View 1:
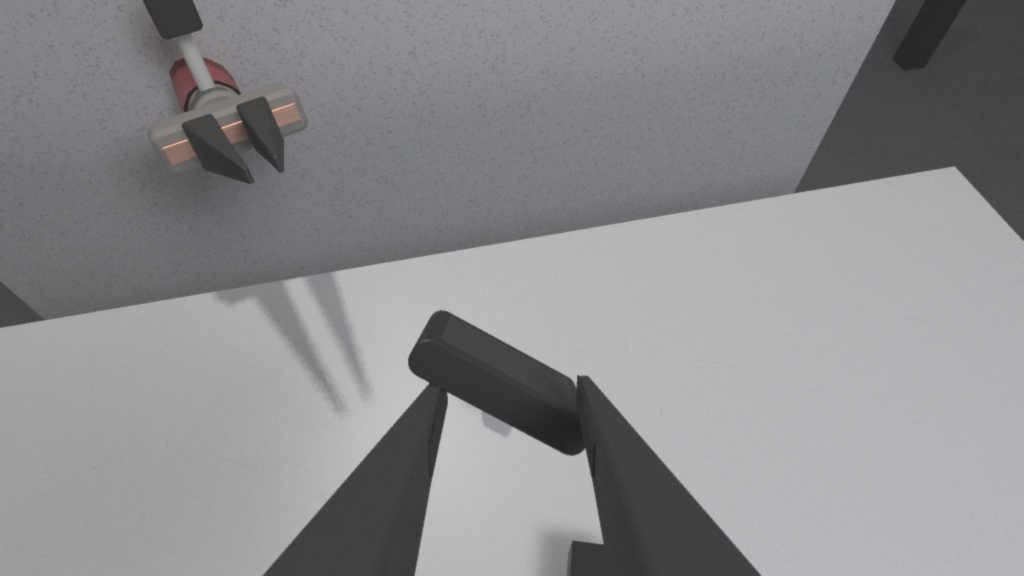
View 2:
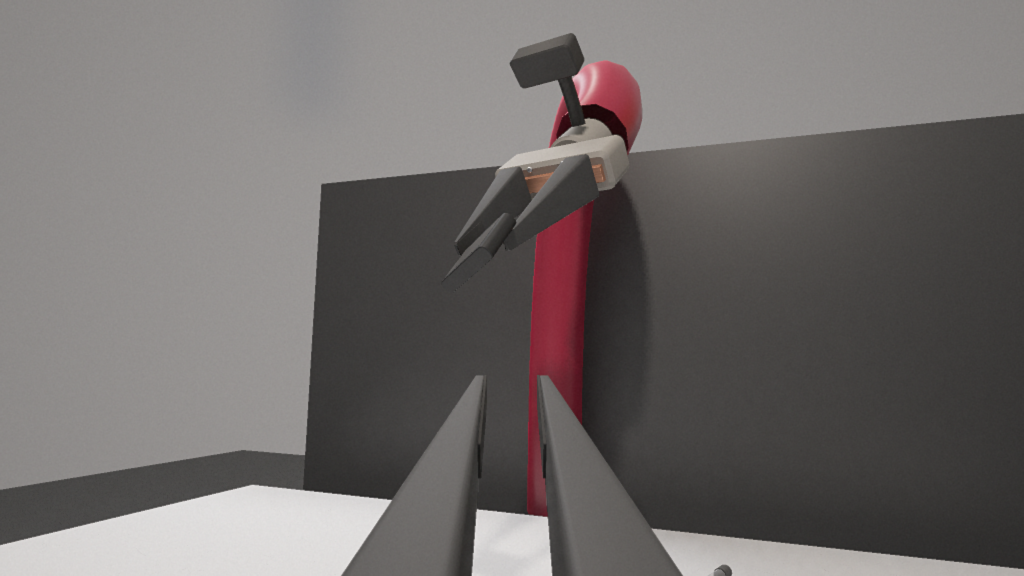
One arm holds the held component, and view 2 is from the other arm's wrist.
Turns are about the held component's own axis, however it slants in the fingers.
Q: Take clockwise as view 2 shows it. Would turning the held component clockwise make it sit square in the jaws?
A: yes

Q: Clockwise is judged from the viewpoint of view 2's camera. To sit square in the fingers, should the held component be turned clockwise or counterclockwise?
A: clockwise

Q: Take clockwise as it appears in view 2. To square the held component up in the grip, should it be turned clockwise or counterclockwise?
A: clockwise
